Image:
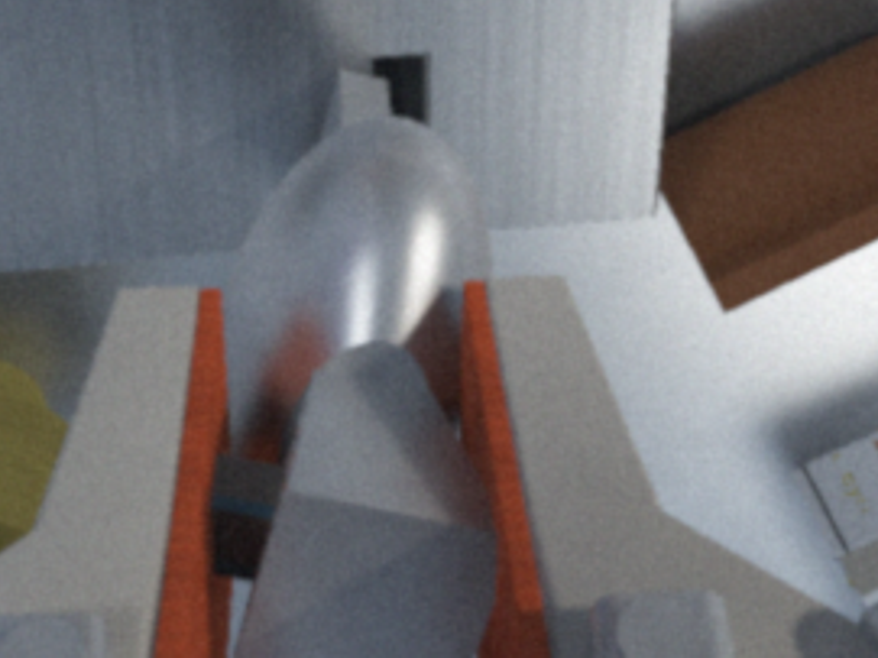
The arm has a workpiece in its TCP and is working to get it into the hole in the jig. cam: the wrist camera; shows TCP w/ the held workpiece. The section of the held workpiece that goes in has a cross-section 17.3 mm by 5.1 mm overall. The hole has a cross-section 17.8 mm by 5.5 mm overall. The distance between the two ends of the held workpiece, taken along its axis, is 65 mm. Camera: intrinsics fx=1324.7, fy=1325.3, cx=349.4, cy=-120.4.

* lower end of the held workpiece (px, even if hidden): (342, 144)
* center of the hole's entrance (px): (399, 129)
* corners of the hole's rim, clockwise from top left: (373, 61), (424, 57), (424, 194), (375, 198)
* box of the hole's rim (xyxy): [373, 57, 424, 198]
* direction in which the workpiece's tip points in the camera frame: [-0.02, -0.27, 0.96]
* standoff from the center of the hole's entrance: 1.4 mm
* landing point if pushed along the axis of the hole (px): (341, 136)
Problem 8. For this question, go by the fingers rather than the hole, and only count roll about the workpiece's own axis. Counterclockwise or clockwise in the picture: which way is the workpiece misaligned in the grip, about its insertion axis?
clockwise
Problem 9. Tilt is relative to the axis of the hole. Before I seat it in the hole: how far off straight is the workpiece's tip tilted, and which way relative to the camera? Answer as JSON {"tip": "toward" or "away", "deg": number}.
{"tip": "away", "deg": 9}
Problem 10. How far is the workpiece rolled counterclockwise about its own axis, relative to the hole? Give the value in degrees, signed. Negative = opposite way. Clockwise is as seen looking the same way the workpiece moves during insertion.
-17
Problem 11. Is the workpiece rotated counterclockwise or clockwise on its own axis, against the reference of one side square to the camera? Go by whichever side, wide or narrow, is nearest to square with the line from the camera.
clockwise
